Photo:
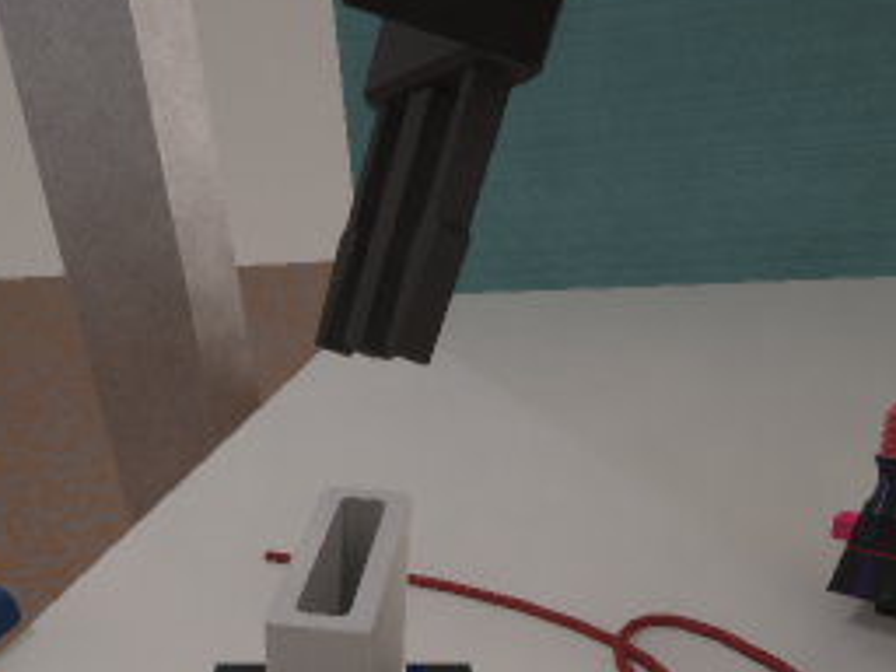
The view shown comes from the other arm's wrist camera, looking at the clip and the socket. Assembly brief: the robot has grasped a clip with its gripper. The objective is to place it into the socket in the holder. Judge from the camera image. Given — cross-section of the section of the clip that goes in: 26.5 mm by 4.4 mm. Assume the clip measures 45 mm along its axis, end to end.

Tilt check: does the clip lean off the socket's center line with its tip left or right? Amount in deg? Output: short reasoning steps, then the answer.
Tip at (367, 354)
30 mm back along its center line: (448, 65)
If it were straight, that would be at (373, 35)
The difference has a component of 81.1 px right
At about 9.96 px/mm, that's 81.1 / 9.96 = 8.1 mm
Its tail end leans asin(8.1 / 30) = 16° that way, so its tip points left
Answer: Left, 16°
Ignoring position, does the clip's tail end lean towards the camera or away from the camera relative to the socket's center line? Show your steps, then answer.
If it were straight, the clip would be seen about 73° from end-on
It's seen about 95° from end-on
Its tail end leans 95 - 73 = 22° away from the camera, so its tip points towards the camera
Answer: Away
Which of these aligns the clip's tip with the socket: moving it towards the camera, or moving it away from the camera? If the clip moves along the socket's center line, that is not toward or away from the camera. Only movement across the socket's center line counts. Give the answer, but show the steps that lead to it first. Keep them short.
Tip at (367, 354), socket at (344, 550)
Gap along the axis ≈ 16.1 mm
Pushed straight in, it lands at (364, 488)
Its miss has a component of 62.7 px away from the camera
Scale that way ≈ 3.79 px/mm
Offset = 62.7 / 3.79 = 16.5 mm
Answer: Towards
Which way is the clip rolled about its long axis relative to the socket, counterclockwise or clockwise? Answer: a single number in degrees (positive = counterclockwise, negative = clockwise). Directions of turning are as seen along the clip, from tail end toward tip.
+30
